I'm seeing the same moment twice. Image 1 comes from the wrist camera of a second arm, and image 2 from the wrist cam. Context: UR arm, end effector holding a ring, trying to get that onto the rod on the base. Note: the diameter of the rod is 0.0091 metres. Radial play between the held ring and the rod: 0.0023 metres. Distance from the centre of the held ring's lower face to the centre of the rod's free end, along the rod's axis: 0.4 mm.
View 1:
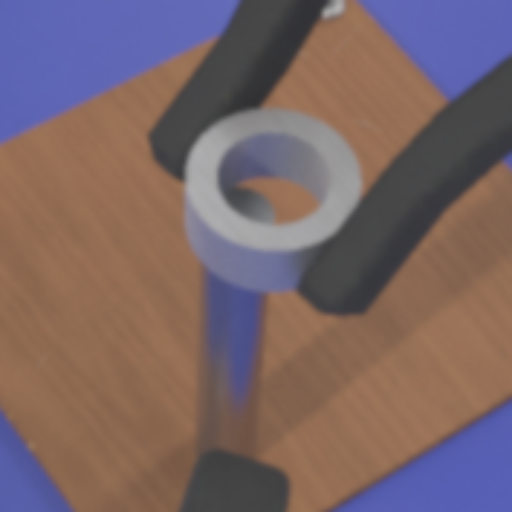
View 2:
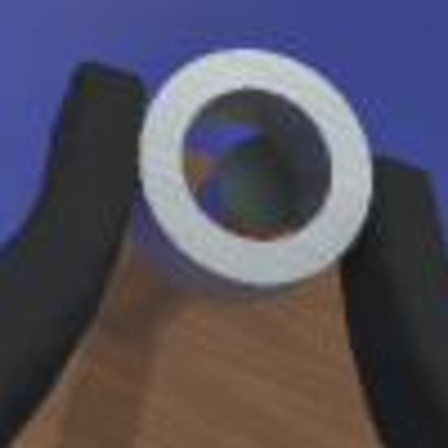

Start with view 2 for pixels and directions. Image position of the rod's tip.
(267, 181)

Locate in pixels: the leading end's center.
(228, 191)

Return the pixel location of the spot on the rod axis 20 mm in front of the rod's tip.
(340, 114)

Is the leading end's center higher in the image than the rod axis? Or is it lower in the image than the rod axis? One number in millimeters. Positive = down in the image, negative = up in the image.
1

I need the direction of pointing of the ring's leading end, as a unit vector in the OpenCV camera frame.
[-0.22, 0.41, 0.89]

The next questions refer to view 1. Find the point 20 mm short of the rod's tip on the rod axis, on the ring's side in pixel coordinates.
(243, 115)

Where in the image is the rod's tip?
(238, 216)

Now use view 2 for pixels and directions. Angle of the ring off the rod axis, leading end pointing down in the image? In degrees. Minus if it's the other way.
0.0

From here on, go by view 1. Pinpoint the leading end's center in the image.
(270, 222)

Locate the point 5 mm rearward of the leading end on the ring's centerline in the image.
(272, 198)

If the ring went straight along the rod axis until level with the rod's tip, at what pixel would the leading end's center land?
(270, 224)

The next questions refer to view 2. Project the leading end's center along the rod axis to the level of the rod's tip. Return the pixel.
(227, 192)

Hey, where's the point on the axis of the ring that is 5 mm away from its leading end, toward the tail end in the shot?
(243, 176)
